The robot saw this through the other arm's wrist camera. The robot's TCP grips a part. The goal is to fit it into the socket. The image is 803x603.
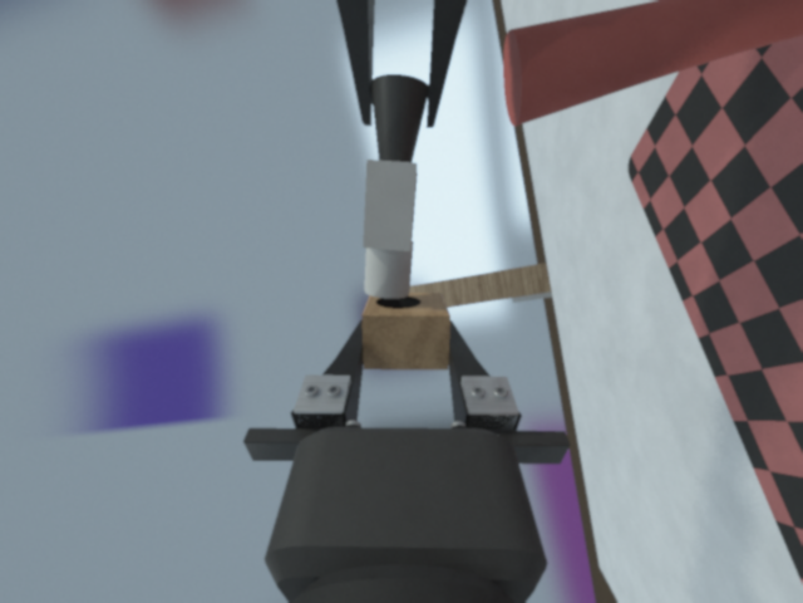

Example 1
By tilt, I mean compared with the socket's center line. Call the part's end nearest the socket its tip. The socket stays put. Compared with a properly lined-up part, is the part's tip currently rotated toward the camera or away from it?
The tip is rotated 2.7° toward the camera.
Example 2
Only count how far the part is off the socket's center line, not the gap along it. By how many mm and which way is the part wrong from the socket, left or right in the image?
5.8 mm left
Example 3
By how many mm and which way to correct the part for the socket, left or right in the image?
5.8 mm right
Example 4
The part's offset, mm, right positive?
-5.8 mm
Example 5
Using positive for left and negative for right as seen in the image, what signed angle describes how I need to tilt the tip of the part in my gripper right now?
-4.3°
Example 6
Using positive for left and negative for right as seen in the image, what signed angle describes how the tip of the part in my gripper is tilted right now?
4.3°
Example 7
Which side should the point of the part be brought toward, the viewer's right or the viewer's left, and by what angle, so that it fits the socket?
The viewer's right, 4.3°
